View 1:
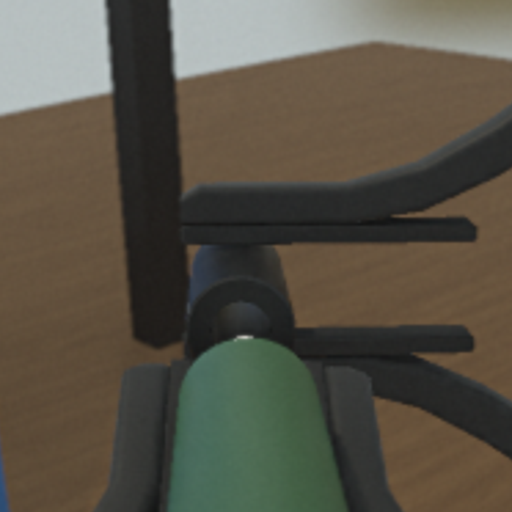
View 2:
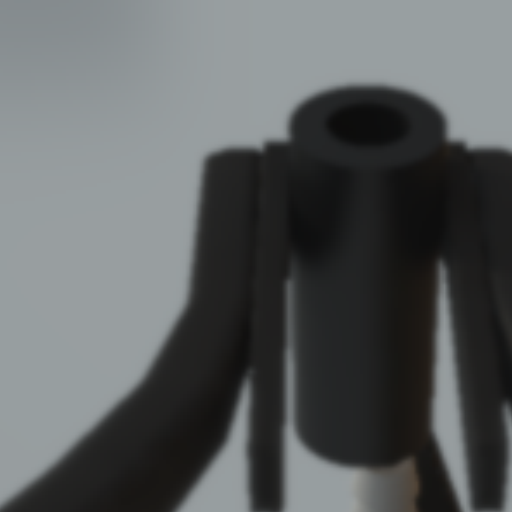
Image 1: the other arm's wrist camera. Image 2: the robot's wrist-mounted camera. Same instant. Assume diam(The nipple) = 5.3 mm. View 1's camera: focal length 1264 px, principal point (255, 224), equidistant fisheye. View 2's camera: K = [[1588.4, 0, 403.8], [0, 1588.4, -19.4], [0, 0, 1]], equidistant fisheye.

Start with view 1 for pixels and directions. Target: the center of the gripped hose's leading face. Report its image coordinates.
(240, 330)
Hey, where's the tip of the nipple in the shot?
(244, 357)
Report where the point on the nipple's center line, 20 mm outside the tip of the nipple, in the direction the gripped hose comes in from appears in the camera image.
(241, 307)
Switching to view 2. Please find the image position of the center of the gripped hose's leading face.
(363, 423)
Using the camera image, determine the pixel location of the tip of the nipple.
(385, 456)
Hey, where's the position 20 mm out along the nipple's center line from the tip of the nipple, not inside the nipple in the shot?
(391, 246)
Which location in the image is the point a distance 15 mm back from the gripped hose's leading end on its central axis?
(365, 264)
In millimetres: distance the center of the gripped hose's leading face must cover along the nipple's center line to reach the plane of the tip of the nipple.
3.2 mm
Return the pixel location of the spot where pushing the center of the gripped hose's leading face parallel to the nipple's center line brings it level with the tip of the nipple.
(362, 454)
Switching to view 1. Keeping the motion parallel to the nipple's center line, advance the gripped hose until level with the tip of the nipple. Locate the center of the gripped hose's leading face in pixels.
(241, 339)
